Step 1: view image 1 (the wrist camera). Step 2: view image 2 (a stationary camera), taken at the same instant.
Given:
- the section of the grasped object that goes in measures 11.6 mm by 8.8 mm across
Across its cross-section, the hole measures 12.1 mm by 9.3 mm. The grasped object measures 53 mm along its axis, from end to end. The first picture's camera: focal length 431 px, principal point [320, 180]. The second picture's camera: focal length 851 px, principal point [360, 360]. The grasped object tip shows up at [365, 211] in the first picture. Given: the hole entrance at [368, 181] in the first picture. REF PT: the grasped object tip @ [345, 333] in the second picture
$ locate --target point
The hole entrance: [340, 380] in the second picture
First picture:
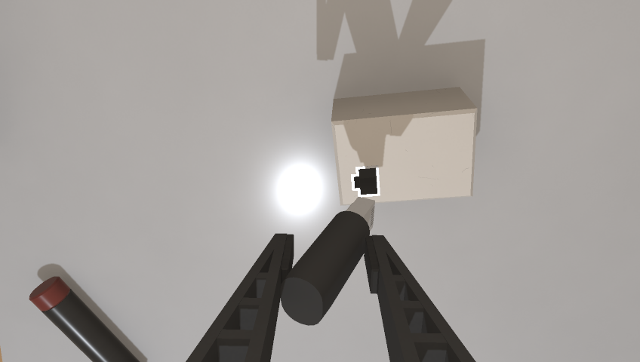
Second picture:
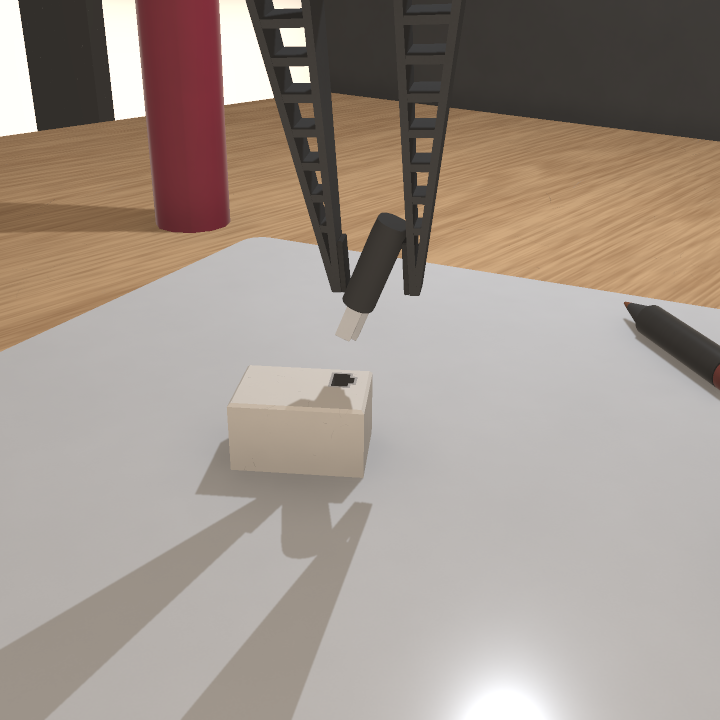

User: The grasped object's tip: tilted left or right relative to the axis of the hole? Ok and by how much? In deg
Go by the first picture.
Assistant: right, 21 degrees
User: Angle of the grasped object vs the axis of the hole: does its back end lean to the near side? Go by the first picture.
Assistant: yes
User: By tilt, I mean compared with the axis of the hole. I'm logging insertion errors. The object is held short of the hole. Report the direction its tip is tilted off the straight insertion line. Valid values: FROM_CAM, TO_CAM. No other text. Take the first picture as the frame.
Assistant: FROM_CAM
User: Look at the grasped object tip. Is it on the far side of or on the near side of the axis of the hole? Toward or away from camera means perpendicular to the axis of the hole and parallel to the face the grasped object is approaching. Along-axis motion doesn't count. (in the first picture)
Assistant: far side
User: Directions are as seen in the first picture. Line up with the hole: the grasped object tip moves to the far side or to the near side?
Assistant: near side
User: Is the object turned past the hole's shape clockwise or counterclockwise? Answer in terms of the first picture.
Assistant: clockwise
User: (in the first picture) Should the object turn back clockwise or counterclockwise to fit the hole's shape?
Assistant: counterclockwise
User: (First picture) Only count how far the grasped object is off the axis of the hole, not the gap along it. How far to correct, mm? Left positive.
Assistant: -1.8 mm
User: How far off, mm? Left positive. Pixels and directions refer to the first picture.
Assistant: 1.8 mm
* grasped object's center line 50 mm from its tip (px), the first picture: [306, 294]
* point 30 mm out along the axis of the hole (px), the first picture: [371, 220]
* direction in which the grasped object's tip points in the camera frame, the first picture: [0.42, -0.41, 0.81]
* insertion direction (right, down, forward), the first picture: [0.06, -0.47, 0.88]
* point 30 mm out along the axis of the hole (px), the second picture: [340, 314]
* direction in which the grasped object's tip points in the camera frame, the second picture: [-0.36, 0.80, 0.47]
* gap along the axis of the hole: 21.3 mm
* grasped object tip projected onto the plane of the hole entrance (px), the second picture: [345, 378]
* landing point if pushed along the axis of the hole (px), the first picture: [364, 184]
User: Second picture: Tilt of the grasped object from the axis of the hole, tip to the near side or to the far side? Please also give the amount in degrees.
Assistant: far side, 6 degrees
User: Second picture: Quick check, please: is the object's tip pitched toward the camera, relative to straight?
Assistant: No
